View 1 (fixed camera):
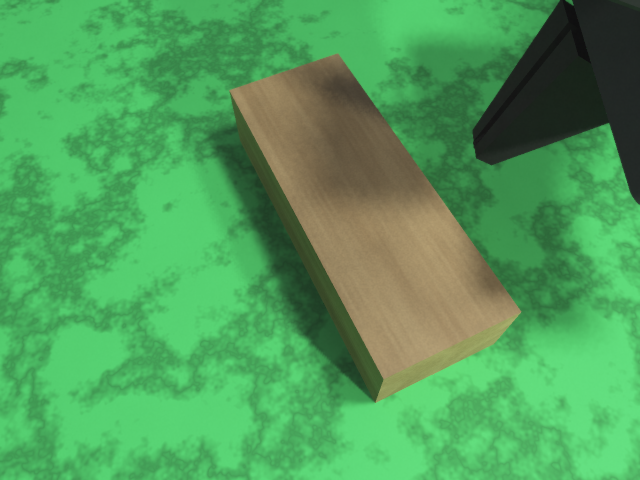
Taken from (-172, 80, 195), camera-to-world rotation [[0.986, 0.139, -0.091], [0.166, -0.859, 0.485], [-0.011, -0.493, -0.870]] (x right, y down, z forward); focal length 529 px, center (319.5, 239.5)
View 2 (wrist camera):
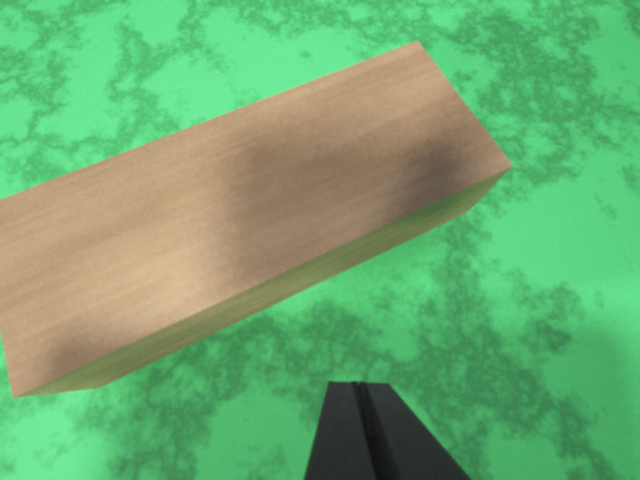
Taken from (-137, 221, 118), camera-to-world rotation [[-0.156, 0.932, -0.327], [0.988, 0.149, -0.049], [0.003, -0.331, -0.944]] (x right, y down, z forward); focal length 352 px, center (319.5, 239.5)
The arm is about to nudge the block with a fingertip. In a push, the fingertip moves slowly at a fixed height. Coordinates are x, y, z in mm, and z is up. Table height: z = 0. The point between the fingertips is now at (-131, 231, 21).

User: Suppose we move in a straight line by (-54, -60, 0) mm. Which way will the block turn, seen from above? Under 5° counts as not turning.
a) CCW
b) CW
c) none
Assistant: b
